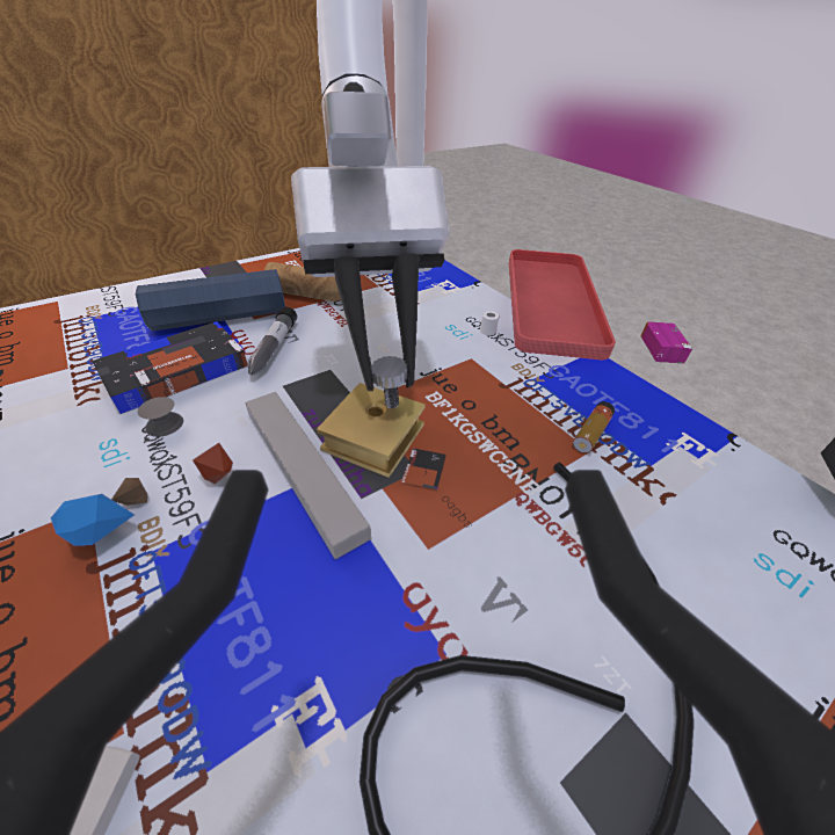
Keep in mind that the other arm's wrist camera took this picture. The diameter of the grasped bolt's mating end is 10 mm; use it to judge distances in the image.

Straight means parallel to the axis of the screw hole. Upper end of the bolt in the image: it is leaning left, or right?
left
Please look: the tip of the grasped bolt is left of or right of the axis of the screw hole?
Right
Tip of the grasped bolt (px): (392, 404)
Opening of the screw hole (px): (375, 409)
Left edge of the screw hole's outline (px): (368, 409)
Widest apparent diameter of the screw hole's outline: 15 px
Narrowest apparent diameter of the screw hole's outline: 10 px
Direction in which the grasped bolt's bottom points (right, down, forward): [0.03, 0.71, 0.70]
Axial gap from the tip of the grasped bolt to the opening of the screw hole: 3.8 mm
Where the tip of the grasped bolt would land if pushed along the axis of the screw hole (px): (392, 408)
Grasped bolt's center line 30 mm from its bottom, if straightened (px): (392, 370)
